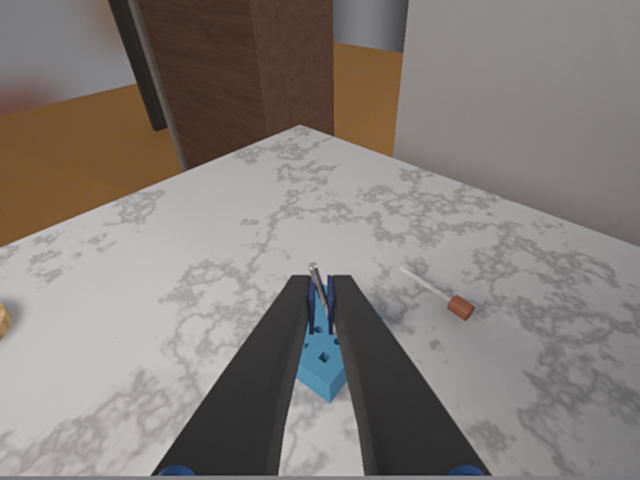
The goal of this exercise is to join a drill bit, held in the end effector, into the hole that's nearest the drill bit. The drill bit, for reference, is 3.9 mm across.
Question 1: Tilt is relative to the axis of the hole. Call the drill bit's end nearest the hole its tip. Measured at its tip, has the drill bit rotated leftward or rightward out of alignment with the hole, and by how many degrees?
Rightward, 8°
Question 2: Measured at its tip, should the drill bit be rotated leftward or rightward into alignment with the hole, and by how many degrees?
Leftward, 8°
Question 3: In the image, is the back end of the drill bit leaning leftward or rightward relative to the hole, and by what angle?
Leftward, 8°
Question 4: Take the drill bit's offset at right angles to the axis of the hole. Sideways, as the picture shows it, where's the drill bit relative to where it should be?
Too far left
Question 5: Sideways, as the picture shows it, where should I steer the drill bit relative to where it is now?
Further right
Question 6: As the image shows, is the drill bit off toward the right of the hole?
No
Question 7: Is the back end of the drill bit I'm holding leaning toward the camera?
Yes.
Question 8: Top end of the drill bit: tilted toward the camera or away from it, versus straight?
Toward
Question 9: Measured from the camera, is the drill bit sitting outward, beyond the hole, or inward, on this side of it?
Inward
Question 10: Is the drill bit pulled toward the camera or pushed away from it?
pulled
